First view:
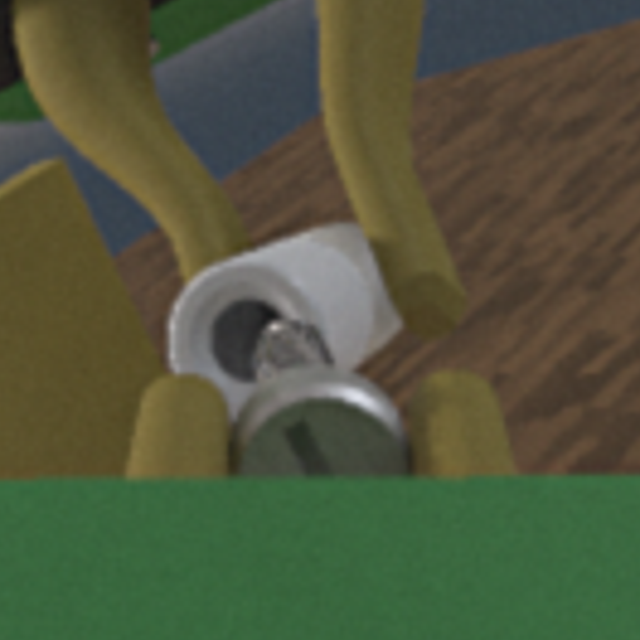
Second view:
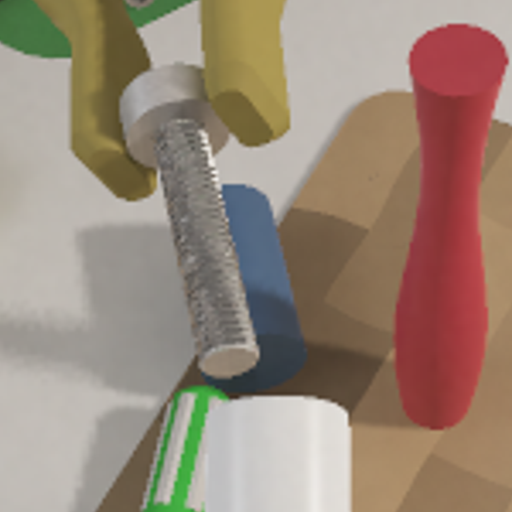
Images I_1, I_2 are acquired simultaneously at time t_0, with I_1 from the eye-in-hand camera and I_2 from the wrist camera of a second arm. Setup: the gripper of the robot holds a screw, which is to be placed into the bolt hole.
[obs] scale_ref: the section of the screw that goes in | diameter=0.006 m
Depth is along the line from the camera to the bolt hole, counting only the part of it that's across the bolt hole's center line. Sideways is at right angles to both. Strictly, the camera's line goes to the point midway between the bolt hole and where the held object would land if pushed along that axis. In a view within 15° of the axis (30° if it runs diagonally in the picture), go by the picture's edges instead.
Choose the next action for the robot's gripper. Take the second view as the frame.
Swing the screw's tail end 11.6 degrees right and 11.7 degrees towards the camera, pivoting on its leading end. Move the screw 0.0045 m right and 0.0024 m towards the camera. Then slide it straight in.
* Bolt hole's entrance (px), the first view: (246, 343)
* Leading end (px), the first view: (292, 355)
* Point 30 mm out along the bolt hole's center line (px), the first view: (136, 402)
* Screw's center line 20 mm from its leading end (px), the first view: (308, 422)
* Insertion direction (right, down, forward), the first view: [0.26, 0.12, 0.96]
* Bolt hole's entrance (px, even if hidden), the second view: (277, 414)
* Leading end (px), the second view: (230, 362)
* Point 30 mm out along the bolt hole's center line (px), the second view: (276, 124)
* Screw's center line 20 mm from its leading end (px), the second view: (193, 197)
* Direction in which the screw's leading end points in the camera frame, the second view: [0.19, 0.86, -0.47]
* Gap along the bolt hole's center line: 0.0058 m
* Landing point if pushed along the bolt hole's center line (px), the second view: (229, 420)
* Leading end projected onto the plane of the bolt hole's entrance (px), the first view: (307, 345)

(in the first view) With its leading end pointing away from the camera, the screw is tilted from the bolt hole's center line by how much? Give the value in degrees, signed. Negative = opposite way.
11.3

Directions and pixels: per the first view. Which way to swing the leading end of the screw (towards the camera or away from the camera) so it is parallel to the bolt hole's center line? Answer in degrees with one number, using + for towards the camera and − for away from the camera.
11.3
